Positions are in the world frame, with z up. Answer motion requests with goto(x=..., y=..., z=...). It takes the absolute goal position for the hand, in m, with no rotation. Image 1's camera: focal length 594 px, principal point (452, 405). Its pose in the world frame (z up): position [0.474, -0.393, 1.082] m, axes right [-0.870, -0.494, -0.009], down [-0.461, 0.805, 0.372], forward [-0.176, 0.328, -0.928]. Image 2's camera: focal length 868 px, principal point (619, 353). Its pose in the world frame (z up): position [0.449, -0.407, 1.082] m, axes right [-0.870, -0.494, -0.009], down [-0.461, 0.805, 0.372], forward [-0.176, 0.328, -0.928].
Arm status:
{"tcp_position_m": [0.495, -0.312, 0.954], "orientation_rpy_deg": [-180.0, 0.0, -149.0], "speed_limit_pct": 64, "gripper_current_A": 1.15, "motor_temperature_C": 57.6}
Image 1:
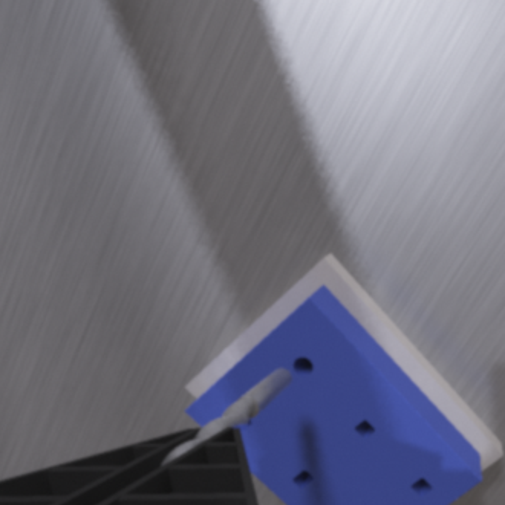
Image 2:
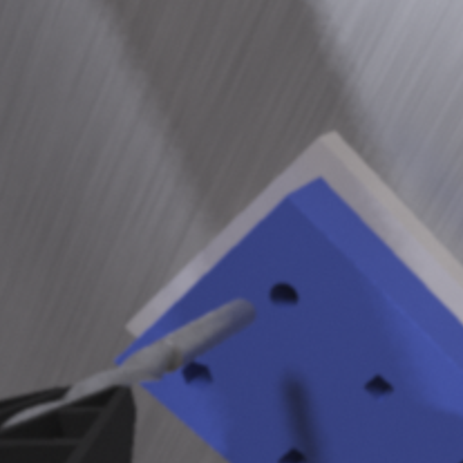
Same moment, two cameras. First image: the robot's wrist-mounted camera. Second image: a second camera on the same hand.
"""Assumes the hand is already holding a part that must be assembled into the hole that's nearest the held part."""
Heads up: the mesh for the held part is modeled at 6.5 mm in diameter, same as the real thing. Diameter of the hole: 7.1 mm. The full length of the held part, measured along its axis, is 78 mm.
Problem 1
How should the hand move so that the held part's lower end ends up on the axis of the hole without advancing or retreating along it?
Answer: goto(x=0.492, y=-0.311, z=0.954)
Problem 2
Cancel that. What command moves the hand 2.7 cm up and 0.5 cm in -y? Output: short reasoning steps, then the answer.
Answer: Now at [0.495, -0.312, 0.954]
Move by [0.000, -0.005, 0.027]
x: 0.495 + 0.000 = 0.495
y: -0.312 - 0.005 = -0.317
z: 0.954 + 0.027 = 0.981
Answer: goto(x=0.495, y=-0.317, z=0.981)
